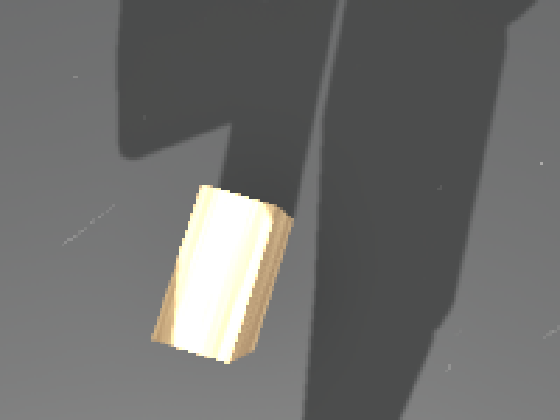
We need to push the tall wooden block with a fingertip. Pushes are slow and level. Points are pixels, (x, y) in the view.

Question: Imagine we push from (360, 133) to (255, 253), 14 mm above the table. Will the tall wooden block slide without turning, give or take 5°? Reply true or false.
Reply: true
